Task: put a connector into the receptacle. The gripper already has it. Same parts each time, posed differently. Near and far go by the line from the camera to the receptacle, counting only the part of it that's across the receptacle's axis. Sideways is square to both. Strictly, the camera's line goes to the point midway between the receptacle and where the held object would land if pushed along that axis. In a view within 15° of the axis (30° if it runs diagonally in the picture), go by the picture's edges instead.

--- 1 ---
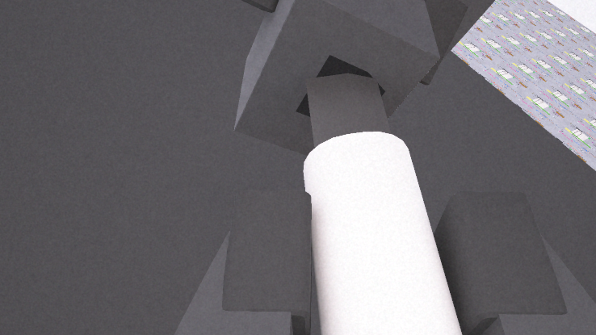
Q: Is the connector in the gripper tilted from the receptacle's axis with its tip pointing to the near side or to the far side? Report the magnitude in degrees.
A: near side, 3.5°
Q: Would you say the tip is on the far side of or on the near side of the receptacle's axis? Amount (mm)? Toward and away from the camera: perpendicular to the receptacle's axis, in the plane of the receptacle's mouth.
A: 0.0 mm
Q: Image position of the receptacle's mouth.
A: [342, 97]
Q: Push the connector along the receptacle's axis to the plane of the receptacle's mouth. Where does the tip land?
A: [341, 97]

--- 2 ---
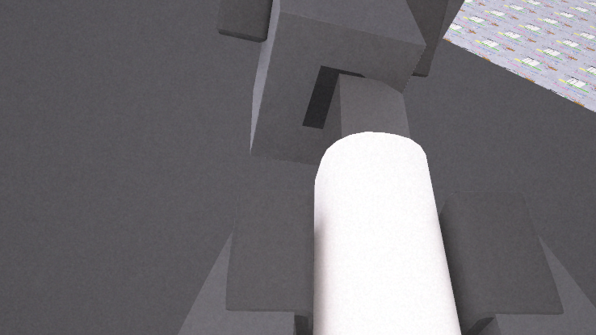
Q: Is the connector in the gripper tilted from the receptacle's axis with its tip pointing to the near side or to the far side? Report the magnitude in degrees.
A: near side, 3.2°
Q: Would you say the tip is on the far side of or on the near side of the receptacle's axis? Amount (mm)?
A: near side, 0.6 mm
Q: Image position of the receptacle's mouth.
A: [342, 103]
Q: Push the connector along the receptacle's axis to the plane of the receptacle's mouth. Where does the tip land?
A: [359, 96]

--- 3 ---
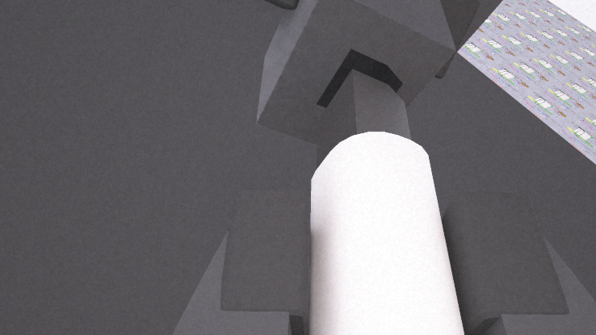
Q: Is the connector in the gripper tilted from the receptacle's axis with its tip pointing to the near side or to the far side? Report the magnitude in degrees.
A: near side, 0.2°
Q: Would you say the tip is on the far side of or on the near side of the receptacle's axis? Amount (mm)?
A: near side, 0.1 mm
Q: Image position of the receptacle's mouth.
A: [361, 90]
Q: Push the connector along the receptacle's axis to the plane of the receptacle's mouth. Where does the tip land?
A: [360, 90]

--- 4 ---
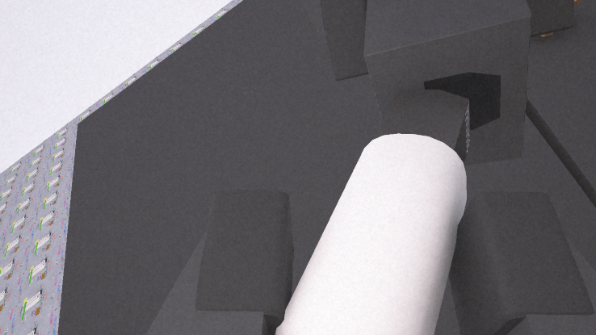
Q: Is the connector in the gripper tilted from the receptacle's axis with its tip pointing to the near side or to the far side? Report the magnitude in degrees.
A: far side, 7.5°
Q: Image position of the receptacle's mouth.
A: [463, 104]
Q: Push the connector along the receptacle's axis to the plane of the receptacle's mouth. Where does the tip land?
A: [433, 108]

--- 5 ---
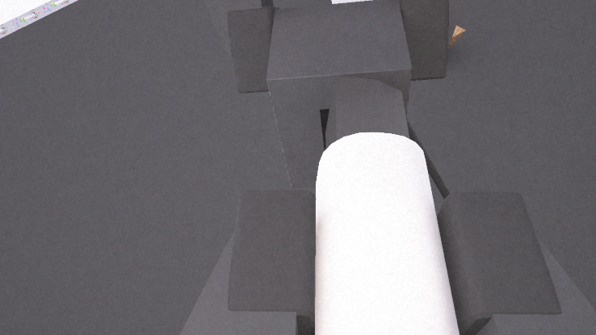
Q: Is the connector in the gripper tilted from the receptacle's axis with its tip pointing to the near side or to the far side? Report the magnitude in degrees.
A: 0.0°
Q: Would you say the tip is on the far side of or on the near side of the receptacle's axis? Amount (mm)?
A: near side, 9.0 mm
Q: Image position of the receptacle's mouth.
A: [353, 133]
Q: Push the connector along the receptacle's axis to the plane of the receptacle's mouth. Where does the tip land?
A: [361, 99]

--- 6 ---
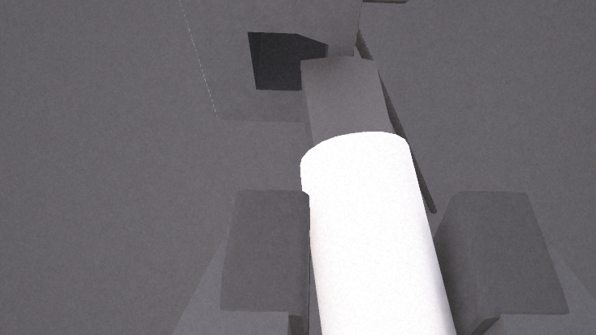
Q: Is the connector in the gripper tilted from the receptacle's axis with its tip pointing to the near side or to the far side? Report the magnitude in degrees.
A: 0.0°
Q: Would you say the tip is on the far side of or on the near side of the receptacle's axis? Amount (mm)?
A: far side, 2.2 mm
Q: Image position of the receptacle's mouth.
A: [289, 64]
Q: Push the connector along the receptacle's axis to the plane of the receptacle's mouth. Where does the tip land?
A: [336, 74]

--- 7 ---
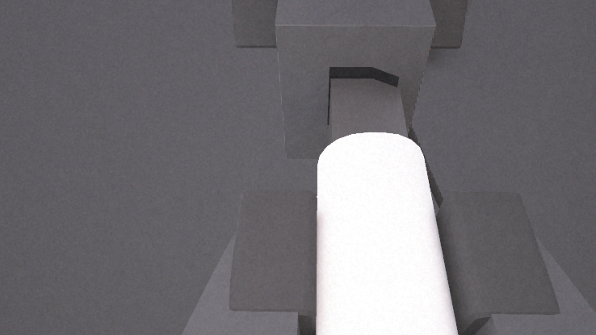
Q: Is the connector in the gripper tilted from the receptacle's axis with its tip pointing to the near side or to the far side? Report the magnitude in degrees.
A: 0.0°
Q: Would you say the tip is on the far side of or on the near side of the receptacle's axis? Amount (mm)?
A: 0.0 mm
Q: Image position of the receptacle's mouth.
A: [361, 98]
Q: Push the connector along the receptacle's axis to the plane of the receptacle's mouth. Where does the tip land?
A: [361, 98]

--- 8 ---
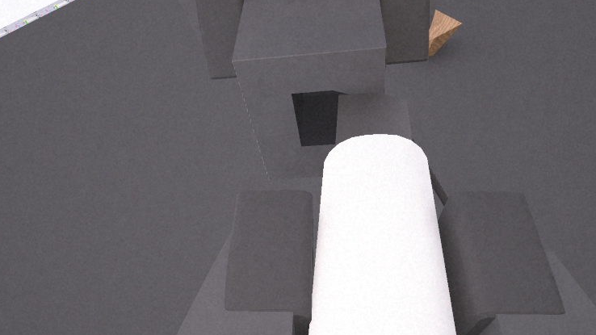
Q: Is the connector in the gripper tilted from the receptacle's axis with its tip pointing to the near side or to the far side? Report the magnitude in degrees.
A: far side, 7.4°
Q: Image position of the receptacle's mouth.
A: [328, 119]
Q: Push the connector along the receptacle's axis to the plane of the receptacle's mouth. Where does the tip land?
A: [372, 118]
